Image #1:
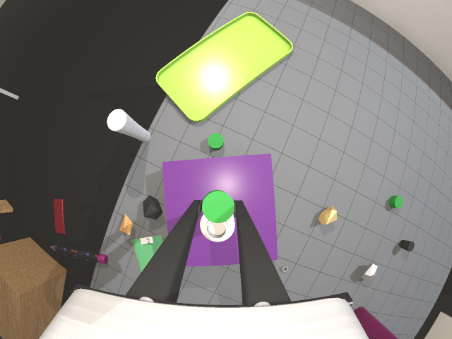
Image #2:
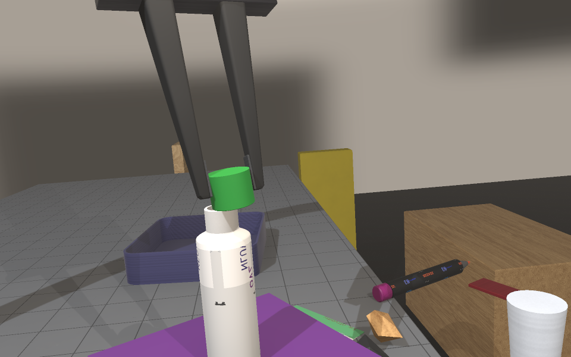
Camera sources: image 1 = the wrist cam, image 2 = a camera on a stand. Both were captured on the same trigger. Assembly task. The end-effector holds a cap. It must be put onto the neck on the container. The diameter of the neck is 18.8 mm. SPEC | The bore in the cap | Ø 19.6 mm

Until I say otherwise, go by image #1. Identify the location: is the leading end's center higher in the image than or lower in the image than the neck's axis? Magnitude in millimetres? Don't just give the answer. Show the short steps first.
Leading end at x=217, y=204, neck at x=216, y=229
Gap along the axis ≈ 5.1 mm
Pushed straight on, it lands at x=217, y=203
Its miss has a component of 25.7 px toward the top of the picture
Scale that way ≈ 1.22 px/mm
Offset = 25.7 / 1.22 = 21.1 mm
Final answer: higher, 21.1 mm

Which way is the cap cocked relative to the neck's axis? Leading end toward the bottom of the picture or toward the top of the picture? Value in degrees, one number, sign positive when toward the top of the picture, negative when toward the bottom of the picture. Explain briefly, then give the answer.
Leading end at x=217, y=204
10 mm back along its center line: x=217, y=205
If it were straight, that would be at x=216, y=205
The difference has a component of 0.2 px toward the bottom of the picture
At about 1.35 px/mm, that's 0.2 / 1.35 = 0.1 mm
Its rear end leans asin(0.1 / 10) = 1° that way, so its leading end points toward the top of the picture
Final answer: 1

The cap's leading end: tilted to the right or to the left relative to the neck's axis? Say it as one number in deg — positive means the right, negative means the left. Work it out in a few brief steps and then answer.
Leading end at x=217, y=204
10 mm back along its center line: x=217, y=205
If it were straight, that would be at x=216, y=205
The difference has a component of 1.3 px to the right
At about 1.36 px/mm, that's 1.3 / 1.36 = 1.0 mm
Its rear end leans asin(1.0 / 10) = 6° that way, so its leading end points to the left
Final answer: -6
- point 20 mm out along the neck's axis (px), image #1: x=215, y=235
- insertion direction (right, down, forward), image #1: [0.01, 0.06, 1.00]
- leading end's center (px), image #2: x=233, y=204
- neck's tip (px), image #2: x=220, y=207
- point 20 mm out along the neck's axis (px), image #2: x=217, y=172
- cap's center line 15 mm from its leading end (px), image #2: x=228, y=177
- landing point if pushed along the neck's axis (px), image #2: x=234, y=214

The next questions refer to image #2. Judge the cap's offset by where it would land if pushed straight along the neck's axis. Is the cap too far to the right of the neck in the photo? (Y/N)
Y

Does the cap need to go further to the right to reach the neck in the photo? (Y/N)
N
